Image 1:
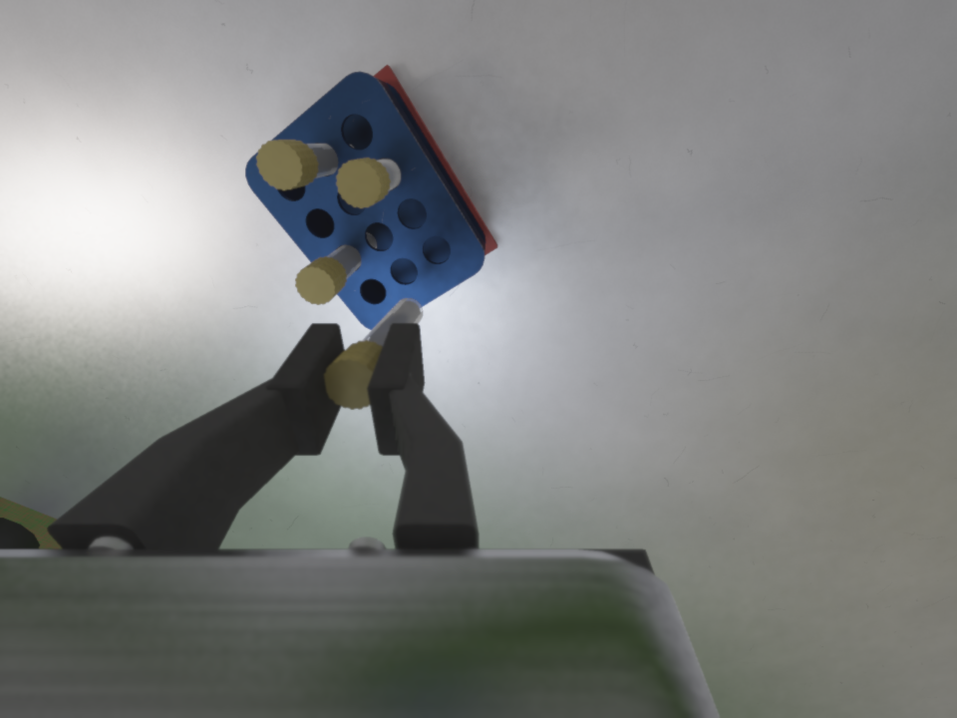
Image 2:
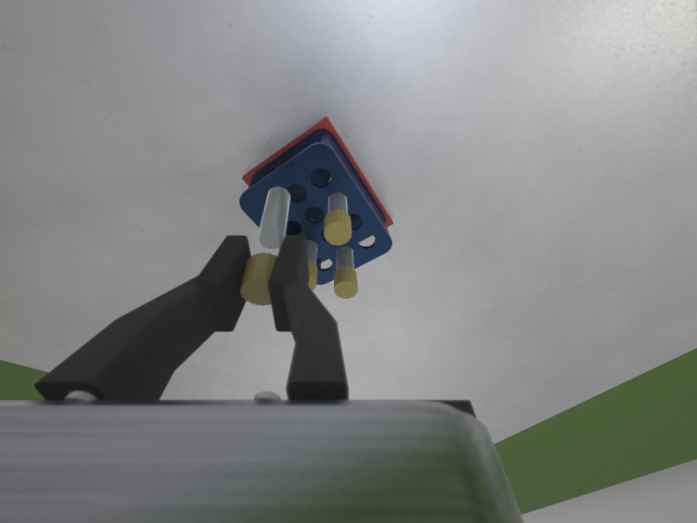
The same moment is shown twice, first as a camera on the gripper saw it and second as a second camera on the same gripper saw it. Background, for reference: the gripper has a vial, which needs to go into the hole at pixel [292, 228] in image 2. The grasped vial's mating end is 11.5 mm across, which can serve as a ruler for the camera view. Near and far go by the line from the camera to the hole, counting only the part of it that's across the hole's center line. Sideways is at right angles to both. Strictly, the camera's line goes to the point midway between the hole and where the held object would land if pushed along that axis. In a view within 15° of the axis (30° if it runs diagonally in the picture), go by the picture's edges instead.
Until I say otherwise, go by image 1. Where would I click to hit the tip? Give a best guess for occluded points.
(409, 311)
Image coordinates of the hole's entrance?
(412, 214)
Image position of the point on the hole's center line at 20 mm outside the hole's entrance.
(402, 223)
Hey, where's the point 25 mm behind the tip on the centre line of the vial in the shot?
(393, 331)
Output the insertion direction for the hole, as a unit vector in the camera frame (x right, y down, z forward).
[0.03, -0.47, 0.88]
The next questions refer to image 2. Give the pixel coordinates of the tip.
(279, 195)
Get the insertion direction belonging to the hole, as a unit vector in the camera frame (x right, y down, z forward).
[-0.03, -0.60, 0.80]
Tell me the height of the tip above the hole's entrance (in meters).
0.0230
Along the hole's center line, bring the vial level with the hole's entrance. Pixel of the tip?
(285, 178)
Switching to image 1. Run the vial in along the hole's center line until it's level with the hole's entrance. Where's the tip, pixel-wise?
(418, 292)
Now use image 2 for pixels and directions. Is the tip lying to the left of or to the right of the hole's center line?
Left
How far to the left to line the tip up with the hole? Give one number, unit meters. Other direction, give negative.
-0.0120
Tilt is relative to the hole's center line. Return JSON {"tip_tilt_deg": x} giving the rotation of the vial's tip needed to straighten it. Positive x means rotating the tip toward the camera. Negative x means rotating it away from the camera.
{"tip_tilt_deg": -4}
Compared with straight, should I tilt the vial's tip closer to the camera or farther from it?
Farther from the camera.
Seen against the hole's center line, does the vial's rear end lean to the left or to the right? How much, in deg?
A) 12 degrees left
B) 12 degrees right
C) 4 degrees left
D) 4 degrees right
D
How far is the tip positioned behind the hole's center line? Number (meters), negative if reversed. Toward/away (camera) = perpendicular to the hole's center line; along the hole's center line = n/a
-0.0315
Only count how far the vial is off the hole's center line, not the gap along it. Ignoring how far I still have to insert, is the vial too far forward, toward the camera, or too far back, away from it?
It's too far forward.
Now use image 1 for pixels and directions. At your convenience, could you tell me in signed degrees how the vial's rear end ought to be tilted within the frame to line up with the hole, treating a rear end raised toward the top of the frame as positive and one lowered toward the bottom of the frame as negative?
-5°
